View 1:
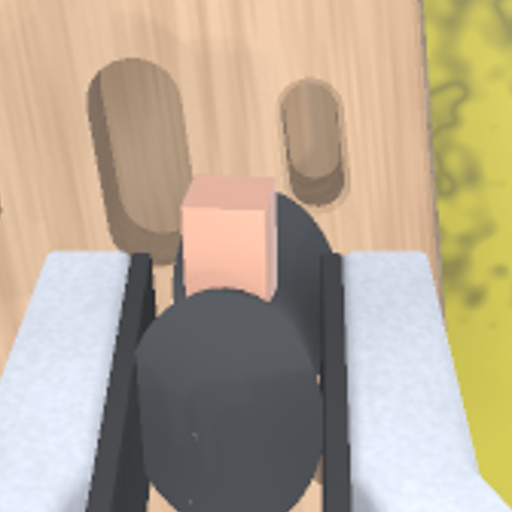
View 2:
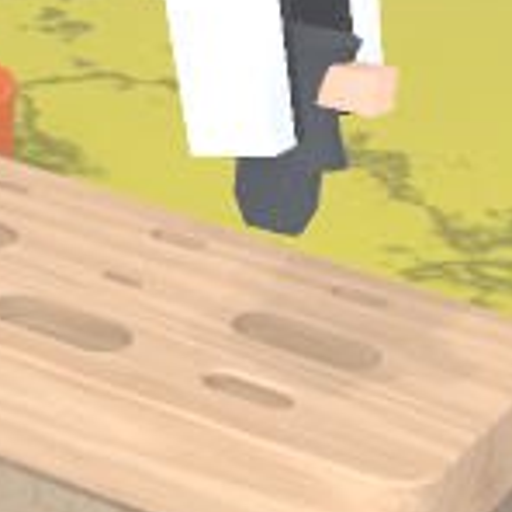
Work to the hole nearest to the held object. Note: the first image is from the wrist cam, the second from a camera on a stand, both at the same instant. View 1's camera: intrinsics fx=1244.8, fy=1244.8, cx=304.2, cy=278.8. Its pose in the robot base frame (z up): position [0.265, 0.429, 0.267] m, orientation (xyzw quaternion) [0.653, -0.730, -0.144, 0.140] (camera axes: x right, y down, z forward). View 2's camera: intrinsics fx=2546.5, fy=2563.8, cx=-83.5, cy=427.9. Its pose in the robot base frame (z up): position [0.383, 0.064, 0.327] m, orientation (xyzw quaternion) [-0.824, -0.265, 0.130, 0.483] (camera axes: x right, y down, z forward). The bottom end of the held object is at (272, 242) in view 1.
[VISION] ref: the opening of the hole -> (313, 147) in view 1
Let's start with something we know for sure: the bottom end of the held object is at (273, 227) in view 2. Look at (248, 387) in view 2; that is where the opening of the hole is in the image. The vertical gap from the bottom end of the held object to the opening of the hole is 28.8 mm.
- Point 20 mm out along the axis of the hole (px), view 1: (317, 198)

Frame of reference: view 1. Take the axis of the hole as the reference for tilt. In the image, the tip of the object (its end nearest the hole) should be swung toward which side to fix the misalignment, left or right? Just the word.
left

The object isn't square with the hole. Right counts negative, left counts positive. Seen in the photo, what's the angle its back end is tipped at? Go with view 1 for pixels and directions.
6.7°

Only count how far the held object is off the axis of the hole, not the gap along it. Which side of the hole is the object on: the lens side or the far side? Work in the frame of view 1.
the far side

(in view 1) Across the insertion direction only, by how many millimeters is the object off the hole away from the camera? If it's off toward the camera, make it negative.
+2.0 mm
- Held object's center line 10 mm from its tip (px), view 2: (278, 172)
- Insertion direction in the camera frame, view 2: [-0.04, 0.87, 0.50]

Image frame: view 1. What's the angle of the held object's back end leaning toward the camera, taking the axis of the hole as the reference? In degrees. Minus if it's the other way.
-5.3

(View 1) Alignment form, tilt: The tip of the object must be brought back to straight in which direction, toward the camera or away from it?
The tip must be brought back 5.3° away from the camera.
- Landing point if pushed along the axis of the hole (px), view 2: (255, 373)

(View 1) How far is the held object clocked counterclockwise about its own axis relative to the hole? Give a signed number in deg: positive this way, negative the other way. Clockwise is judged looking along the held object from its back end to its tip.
-6.0

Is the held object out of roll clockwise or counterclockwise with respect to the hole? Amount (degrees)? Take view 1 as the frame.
6.0° clockwise
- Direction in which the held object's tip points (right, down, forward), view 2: [-0.04, 0.93, 0.37]
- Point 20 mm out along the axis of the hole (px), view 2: (261, 287)
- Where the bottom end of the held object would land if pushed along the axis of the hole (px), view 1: (274, 163)

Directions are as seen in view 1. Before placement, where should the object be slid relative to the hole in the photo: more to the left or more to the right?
It should be slid more to the right.

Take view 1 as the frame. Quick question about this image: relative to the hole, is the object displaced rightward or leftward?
It's displaced leftward.

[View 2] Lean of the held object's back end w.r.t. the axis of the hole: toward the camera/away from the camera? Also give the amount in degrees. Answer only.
8.4° away

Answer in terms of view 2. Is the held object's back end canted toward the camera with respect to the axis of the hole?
No
